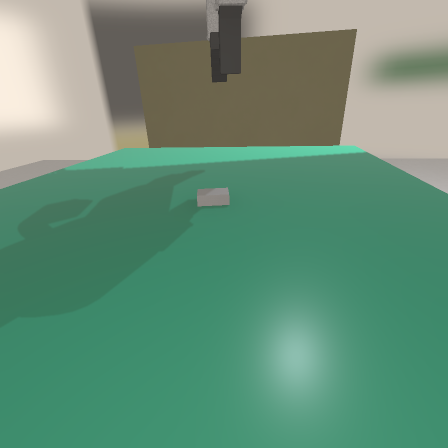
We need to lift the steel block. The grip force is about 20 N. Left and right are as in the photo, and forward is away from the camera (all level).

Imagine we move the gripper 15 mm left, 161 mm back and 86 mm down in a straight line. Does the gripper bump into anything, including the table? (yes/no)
no
